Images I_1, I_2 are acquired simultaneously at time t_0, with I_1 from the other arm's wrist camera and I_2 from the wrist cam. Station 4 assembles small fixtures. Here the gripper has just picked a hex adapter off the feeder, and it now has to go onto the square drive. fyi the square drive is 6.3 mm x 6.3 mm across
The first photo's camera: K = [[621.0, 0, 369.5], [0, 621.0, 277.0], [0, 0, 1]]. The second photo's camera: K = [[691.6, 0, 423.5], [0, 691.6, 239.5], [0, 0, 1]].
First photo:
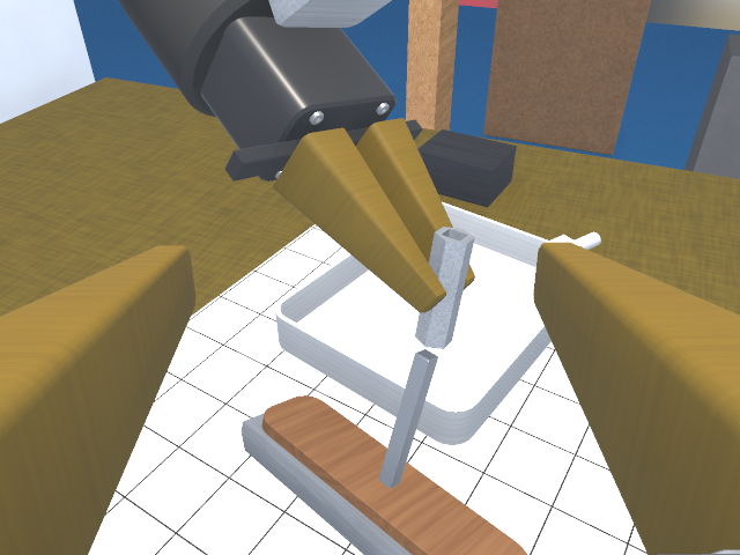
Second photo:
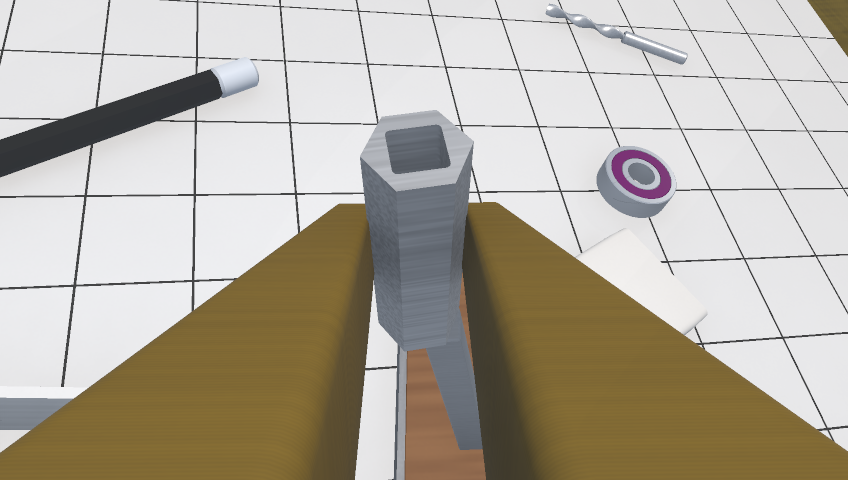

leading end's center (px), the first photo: [433, 339]
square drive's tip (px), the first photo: [427, 354]
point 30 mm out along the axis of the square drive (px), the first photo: [450, 277]
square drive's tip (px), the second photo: [441, 324]
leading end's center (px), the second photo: [418, 317]
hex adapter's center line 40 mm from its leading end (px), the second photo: [417, 154]
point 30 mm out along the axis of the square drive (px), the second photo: [413, 220]
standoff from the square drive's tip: 4.8 mm
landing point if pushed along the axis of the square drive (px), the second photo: [423, 330]
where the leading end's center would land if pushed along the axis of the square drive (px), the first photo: [429, 351]

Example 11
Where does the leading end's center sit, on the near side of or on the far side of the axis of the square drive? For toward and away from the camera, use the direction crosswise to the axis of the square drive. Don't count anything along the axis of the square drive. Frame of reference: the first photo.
far side

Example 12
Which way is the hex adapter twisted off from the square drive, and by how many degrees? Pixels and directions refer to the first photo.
Counterclockwise, 10°

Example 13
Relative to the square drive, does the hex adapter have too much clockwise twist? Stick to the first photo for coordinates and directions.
No.

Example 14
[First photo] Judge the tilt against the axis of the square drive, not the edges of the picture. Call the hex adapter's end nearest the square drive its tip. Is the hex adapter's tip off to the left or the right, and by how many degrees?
The right, 4°

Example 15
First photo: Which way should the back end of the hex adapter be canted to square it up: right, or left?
It should be canted right.

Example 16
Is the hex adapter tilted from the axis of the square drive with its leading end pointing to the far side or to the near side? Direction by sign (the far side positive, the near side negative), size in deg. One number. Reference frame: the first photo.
+7

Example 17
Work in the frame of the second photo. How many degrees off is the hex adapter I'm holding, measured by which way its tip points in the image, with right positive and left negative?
-8°

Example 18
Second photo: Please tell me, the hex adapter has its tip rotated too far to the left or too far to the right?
Too far to the left.
